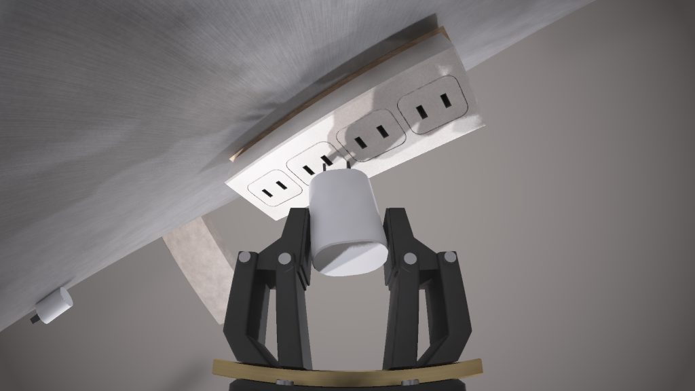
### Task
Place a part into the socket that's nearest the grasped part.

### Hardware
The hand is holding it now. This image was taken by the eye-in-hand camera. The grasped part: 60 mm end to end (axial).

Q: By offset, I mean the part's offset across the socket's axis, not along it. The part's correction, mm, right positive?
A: -10 mm
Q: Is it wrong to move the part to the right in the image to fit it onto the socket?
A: Yes
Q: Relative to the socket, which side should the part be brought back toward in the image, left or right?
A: Left
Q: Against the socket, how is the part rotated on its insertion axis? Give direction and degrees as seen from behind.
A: Clockwise 34.6°
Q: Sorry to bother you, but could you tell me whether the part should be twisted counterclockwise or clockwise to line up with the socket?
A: Counterclockwise
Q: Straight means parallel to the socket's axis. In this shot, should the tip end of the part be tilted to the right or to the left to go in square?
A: It should be tilted to the right.
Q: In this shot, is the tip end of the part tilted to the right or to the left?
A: It's tilted to the left.
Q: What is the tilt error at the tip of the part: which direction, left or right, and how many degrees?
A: Left, 7.3°
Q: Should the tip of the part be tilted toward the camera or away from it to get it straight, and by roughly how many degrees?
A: Toward the camera, 6.7°
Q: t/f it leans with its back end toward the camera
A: true
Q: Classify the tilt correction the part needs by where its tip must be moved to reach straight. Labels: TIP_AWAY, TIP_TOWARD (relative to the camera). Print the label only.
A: TIP_TOWARD
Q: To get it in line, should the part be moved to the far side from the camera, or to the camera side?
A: To the far side from the camera, 2 mm.
